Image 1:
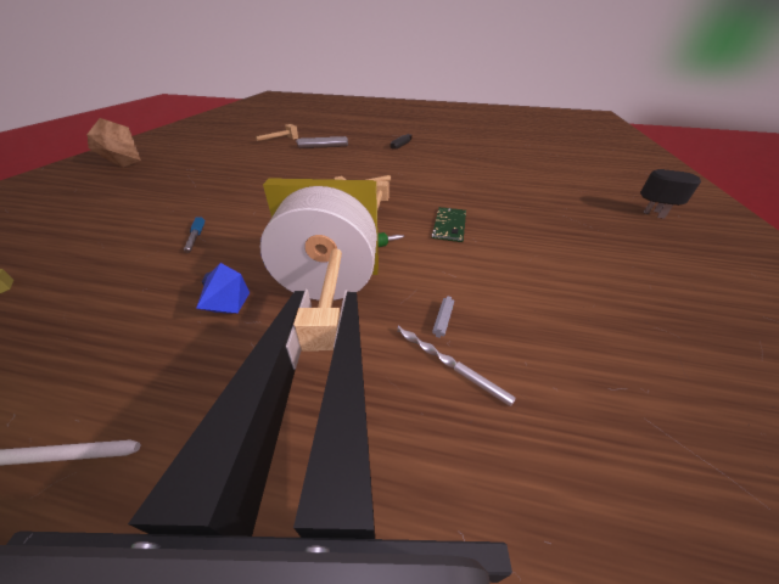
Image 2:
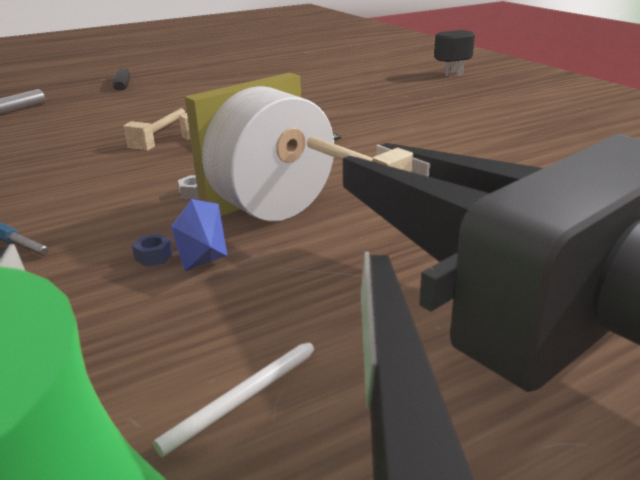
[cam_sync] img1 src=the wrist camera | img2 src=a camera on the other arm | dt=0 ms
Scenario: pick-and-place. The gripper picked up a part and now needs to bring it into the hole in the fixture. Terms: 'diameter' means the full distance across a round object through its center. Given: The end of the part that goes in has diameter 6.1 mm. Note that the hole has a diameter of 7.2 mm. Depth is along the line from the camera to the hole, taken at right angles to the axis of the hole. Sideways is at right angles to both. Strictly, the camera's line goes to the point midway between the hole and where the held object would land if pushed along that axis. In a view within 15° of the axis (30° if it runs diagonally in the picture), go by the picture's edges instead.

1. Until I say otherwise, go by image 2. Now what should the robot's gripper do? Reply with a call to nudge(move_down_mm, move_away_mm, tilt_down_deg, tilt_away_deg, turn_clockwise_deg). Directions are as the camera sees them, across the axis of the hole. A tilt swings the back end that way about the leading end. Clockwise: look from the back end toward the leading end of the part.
nudge(5.5, -7.8, 1, -2, 0)
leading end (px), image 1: (336, 253)
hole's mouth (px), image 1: (320, 249)
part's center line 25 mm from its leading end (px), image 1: (330, 281)
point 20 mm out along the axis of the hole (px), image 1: (313, 271)
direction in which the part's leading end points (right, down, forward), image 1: [-0.02, -0.65, 0.76]
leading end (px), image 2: (311, 142)
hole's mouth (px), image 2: (292, 145)
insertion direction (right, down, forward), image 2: [-0.64, -0.36, 0.68]
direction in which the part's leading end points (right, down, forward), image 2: [-0.66, -0.35, 0.66]
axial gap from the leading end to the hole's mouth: 0.0040 m
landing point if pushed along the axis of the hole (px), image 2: (306, 140)
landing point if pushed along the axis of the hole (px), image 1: (337, 249)

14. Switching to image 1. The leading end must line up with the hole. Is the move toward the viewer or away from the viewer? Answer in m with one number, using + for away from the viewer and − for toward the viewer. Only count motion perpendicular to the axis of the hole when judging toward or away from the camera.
0.0039
